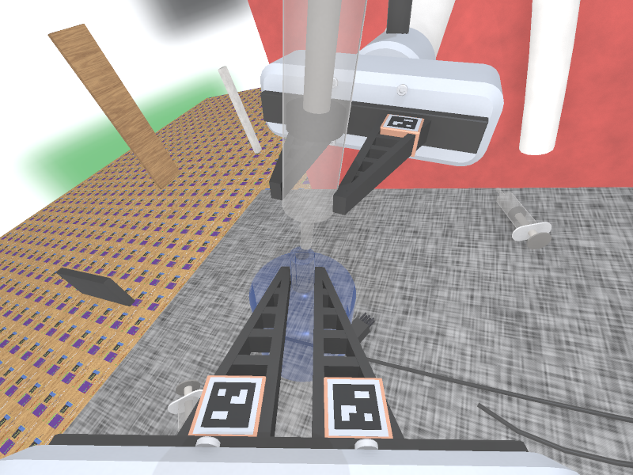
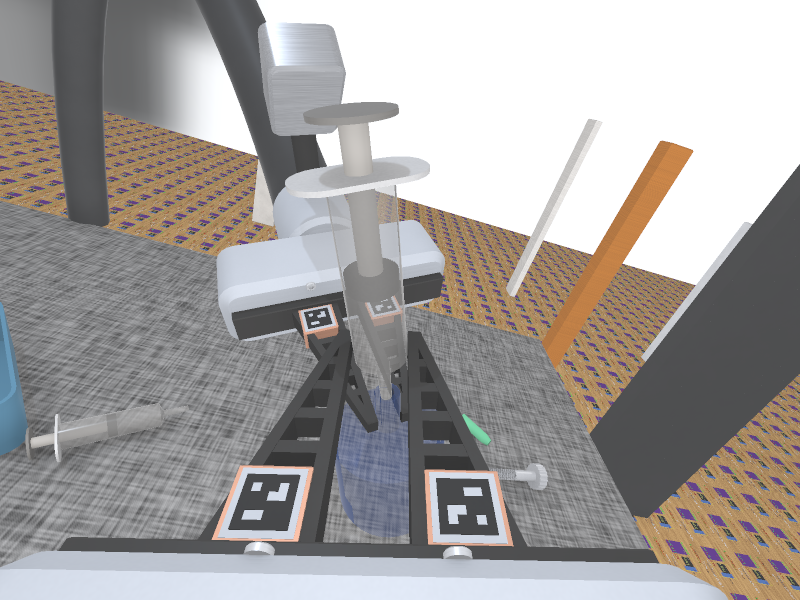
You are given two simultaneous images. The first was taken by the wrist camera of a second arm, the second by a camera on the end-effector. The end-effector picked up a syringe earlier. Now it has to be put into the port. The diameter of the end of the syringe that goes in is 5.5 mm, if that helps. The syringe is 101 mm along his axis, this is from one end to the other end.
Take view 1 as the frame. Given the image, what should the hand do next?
Swing the syringe's back end 3.5° to the left, pivoting on its tip. Move the syringe 1.5 mm to the left and 3.1 mm toward the viewer. Then guide it straight in.
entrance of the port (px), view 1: (302,254)
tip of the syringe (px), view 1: (305,246)
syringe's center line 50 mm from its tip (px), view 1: (314,129)
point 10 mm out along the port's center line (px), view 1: (301,236)
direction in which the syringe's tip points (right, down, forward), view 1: [-0.08, 0.71, 0.70]
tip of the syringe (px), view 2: (386,395)
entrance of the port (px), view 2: (387,392)
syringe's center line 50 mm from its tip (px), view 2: (373,288)
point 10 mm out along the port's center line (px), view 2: (386,374)
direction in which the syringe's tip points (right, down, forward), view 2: [0.06, 0.82, 0.57]
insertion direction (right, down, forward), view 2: [0.00, 0.83, 0.56]
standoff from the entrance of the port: 1.8 mm
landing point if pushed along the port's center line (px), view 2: (386,398)
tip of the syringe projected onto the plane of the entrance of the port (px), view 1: (305,249)
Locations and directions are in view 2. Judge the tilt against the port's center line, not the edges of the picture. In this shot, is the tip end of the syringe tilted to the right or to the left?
It's tilted to the right.
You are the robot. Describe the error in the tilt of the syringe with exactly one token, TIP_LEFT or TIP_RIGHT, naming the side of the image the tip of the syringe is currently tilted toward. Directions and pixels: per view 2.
TIP_RIGHT
